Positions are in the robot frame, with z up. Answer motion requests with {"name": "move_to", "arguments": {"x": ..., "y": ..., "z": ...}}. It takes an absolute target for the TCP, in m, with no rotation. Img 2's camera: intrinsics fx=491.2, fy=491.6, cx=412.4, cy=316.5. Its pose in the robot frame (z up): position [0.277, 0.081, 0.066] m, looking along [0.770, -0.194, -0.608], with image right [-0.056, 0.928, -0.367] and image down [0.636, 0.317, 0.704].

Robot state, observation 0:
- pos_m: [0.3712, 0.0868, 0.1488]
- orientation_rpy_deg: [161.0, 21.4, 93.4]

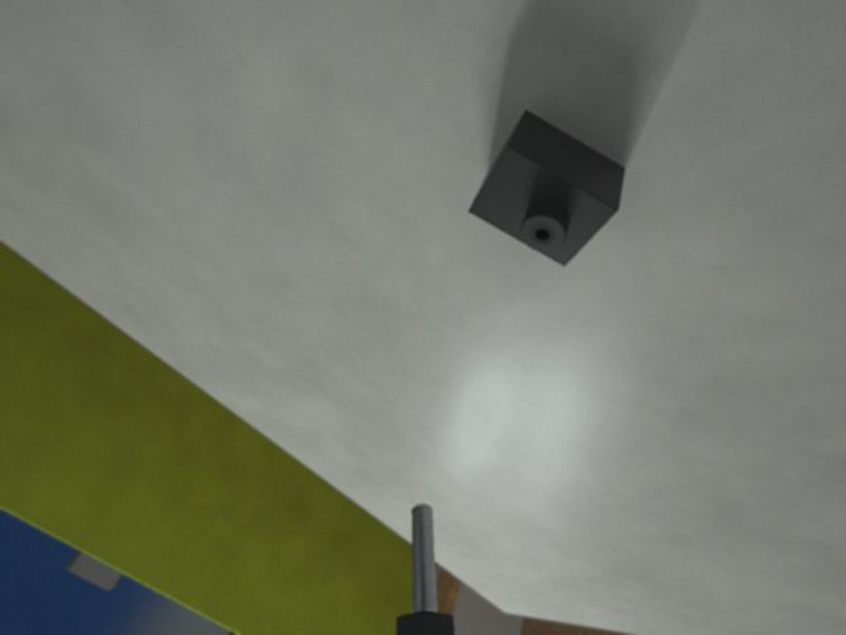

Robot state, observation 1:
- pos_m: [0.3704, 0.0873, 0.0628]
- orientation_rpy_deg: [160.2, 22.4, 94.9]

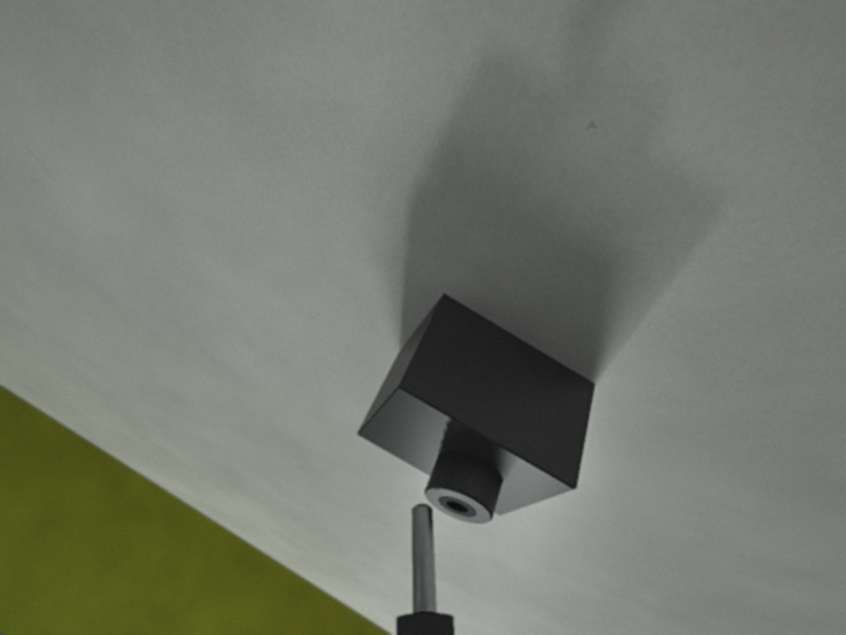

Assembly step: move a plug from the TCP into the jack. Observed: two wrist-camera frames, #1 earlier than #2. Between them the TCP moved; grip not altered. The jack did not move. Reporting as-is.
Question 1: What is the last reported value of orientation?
[160.2, 22.4, 94.9]
